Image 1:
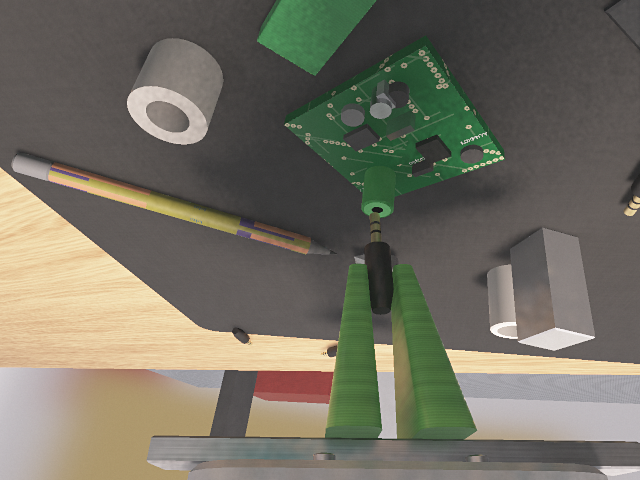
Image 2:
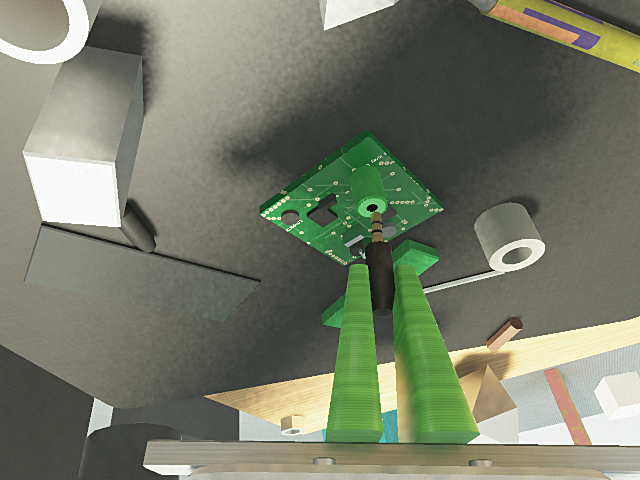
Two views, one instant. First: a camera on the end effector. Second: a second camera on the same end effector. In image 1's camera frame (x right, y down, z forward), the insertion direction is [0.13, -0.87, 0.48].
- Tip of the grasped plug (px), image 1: [374, 214]
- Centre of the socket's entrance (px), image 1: [377, 209]
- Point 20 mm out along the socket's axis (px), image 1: [373, 261]
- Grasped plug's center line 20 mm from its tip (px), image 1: [378, 264]
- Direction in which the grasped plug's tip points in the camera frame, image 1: [0.01, -0.83, 0.55]
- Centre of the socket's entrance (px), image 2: [372, 207]
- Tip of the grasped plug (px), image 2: [375, 213]
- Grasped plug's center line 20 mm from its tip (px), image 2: [379, 264]
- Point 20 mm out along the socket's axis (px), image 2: [383, 255]
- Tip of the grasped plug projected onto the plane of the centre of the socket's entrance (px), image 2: [374, 208]
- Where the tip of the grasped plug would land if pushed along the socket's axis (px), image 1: [374, 208]

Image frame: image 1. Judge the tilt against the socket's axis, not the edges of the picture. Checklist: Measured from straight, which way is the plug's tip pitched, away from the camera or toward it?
The tip is pitched 4° away from the camera.

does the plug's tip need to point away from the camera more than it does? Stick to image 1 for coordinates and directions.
no

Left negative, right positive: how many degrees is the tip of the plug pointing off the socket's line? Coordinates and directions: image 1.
-7°

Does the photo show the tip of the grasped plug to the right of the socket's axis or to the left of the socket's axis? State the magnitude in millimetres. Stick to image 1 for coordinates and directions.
1 mm left

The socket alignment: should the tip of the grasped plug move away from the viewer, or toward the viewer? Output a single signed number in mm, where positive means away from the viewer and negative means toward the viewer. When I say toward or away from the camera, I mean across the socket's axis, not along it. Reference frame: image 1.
1
